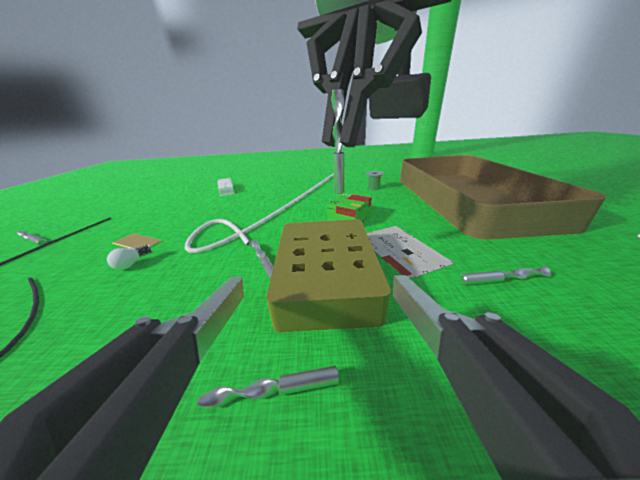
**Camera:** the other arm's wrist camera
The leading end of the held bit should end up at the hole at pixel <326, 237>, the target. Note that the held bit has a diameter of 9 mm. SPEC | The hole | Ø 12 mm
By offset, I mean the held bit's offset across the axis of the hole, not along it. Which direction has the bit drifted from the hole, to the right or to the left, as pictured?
It has drifted to the right.
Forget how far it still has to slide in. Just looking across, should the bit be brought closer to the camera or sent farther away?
closer
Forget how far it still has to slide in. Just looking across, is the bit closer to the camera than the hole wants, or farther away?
farther away
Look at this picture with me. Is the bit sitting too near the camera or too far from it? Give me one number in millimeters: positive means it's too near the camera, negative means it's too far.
-4.7 mm
